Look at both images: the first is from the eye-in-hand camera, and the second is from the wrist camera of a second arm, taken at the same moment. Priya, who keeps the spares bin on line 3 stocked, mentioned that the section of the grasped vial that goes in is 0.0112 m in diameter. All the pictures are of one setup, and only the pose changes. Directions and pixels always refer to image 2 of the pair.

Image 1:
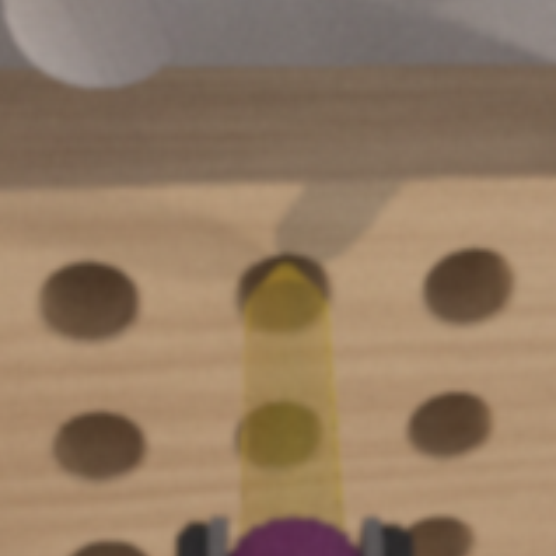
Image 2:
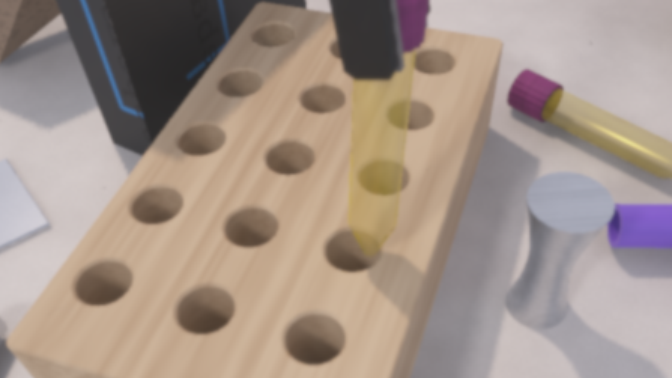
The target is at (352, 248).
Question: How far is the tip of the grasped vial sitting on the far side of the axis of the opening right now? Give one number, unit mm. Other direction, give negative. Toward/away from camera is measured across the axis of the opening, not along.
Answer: -1.5
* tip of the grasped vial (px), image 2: (369, 252)
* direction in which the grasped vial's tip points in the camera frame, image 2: [-0.03, 0.65, 0.76]

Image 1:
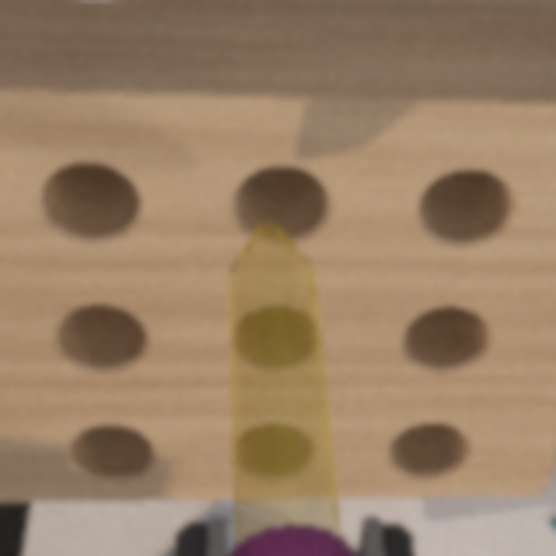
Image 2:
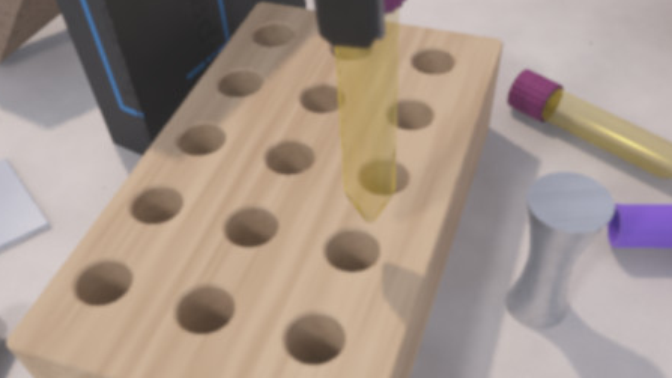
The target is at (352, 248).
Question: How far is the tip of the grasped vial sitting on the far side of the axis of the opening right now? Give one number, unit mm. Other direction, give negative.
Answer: 0.7
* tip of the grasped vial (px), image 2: (370, 218)
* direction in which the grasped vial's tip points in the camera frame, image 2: [0.04, 0.57, 0.82]

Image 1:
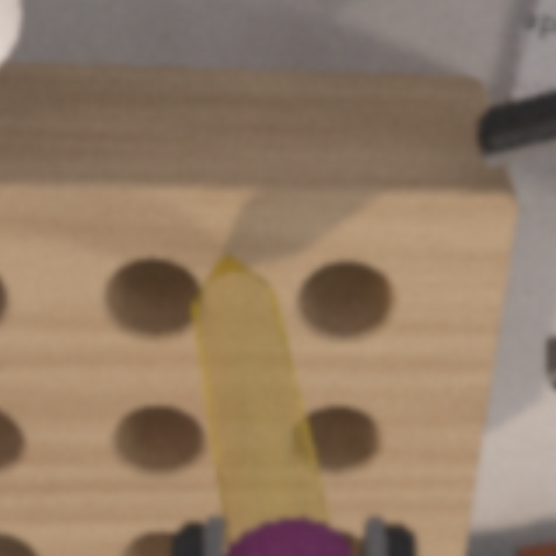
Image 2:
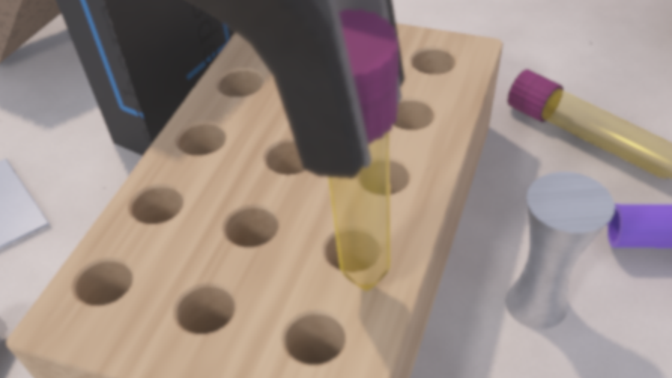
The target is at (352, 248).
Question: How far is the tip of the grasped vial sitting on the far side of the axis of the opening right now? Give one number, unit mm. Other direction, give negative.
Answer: -11.8
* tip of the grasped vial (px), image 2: (366, 285)
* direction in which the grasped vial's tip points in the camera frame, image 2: [0.06, 0.48, 0.87]

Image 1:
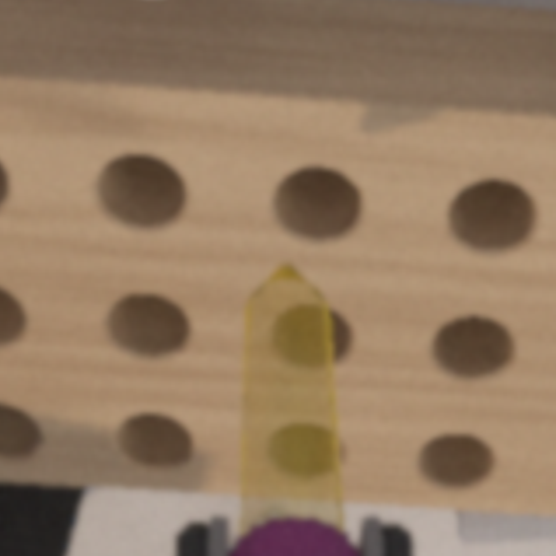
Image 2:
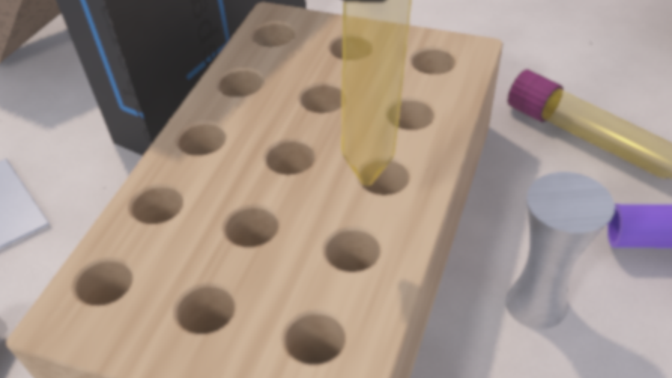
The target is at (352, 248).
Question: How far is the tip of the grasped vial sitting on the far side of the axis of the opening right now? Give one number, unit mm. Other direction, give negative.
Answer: 2.2
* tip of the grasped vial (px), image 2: (366, 180)
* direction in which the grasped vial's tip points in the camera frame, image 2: [-0.02, 0.50, 0.87]
